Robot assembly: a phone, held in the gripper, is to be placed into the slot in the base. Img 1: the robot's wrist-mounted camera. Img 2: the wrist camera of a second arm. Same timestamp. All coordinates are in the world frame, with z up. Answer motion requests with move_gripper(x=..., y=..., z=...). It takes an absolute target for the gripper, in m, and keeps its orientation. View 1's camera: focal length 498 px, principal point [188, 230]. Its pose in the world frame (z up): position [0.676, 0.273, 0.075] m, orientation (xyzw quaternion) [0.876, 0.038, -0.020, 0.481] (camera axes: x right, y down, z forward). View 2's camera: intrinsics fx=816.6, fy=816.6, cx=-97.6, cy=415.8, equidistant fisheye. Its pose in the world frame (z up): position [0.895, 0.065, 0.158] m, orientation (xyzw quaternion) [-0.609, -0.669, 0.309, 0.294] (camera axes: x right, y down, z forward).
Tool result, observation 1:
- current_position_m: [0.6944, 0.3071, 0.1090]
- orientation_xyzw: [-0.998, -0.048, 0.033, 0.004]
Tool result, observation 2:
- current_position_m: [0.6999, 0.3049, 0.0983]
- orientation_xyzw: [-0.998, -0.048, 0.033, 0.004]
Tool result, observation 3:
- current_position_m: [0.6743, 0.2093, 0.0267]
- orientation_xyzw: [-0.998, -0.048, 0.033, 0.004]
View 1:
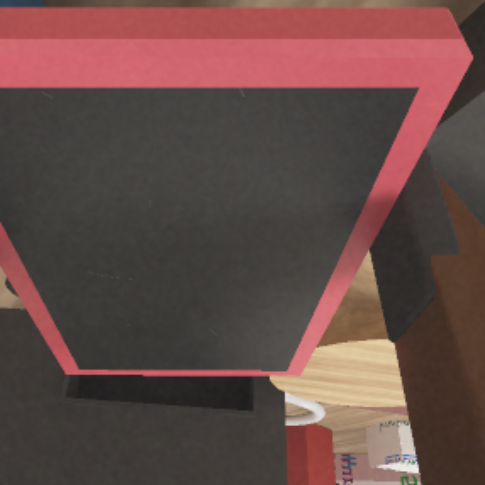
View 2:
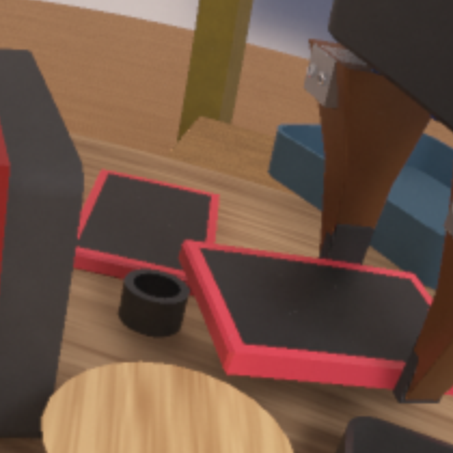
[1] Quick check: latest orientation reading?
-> [-0.998, -0.048, 0.033, 0.004]
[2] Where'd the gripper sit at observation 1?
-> [0.6944, 0.3071, 0.1090]
